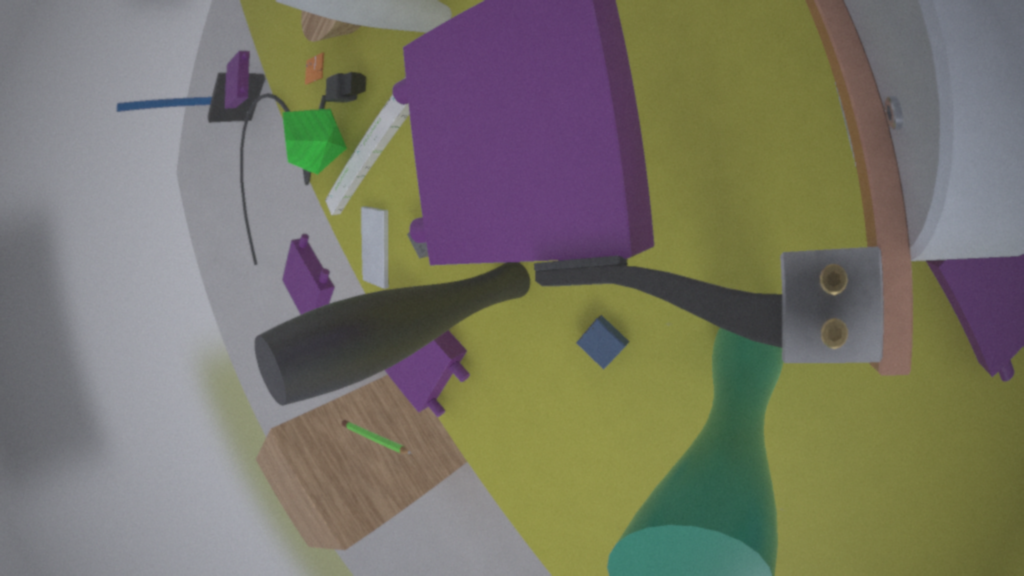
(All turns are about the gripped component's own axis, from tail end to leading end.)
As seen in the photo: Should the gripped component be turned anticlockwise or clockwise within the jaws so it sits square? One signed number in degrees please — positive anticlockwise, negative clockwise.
-13.9

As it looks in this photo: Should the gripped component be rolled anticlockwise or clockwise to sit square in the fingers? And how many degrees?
Clockwise, 13.9°

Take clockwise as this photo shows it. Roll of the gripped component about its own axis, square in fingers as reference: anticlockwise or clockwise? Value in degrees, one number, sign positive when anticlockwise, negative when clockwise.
+13.9

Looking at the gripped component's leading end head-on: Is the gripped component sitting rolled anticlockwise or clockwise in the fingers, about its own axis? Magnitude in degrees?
Clockwise, 13.9°
